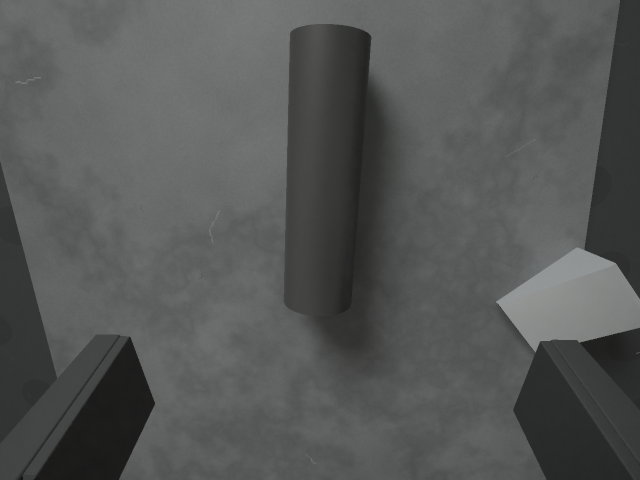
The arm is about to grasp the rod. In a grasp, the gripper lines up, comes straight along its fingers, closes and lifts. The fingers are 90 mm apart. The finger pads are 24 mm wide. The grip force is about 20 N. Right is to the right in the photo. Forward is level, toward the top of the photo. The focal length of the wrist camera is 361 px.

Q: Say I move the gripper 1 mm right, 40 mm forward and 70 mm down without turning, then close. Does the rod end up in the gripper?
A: Yes.

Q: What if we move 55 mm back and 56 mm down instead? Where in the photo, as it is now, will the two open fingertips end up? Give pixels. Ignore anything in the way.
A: [225, 404] and [437, 408]

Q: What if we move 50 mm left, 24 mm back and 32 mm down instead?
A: [57, 373] and [315, 376]

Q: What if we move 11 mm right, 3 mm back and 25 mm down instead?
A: [221, 332] and [517, 335]
